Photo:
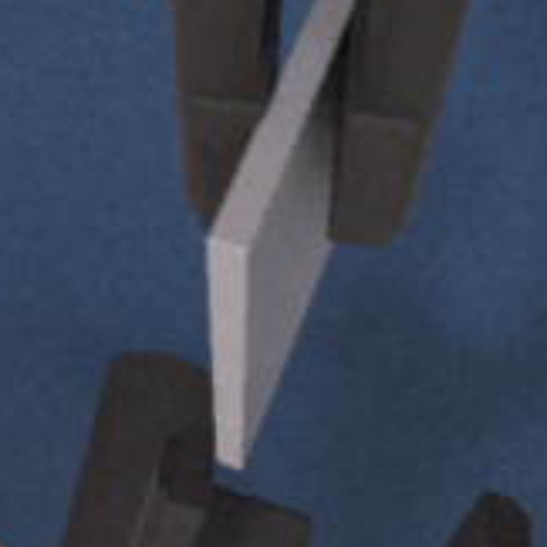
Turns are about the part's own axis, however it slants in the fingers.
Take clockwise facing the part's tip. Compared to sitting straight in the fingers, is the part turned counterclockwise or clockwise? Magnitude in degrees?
counterclockwise, 15 degrees

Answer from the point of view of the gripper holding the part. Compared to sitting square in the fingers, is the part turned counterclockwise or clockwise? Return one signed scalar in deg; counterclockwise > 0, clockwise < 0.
-15

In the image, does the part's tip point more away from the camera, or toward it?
away

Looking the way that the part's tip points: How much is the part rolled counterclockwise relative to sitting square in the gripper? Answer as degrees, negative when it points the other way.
-15
